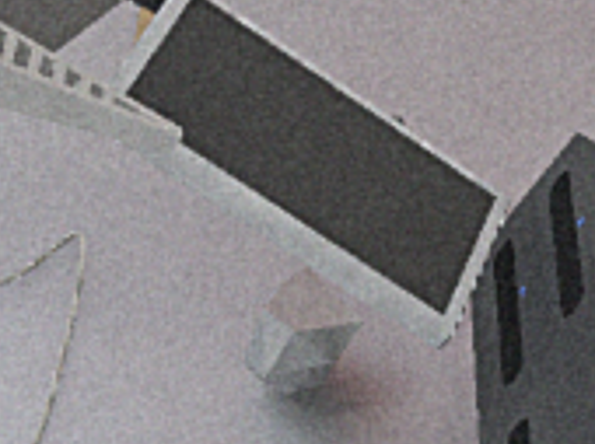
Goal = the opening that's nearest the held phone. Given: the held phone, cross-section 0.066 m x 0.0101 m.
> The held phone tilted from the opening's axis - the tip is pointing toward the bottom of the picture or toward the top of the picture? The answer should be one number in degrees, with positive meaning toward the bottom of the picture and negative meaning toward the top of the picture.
6

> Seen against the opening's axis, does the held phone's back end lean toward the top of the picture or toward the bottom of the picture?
Up
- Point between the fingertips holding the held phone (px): (184, 77)

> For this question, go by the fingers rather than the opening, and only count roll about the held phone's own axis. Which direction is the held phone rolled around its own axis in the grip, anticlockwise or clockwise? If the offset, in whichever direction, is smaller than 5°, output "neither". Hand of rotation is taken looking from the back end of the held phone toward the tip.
Clockwise
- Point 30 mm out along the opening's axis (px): (422, 266)
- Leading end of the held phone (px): (476, 273)
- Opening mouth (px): (507, 310)

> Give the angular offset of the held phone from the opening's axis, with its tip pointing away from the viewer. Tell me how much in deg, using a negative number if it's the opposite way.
-11

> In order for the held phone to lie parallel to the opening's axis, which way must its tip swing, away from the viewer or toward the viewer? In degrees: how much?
Away, 11°

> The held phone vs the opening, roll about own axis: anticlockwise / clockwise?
Clockwise

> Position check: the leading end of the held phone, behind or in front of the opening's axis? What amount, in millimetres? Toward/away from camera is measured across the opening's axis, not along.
Can't tell exactly from this view: somewhere between 2.0 mm behind and 14.0 mm behind. A closer look or another angle would help.
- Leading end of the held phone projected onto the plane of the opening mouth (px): (509, 290)
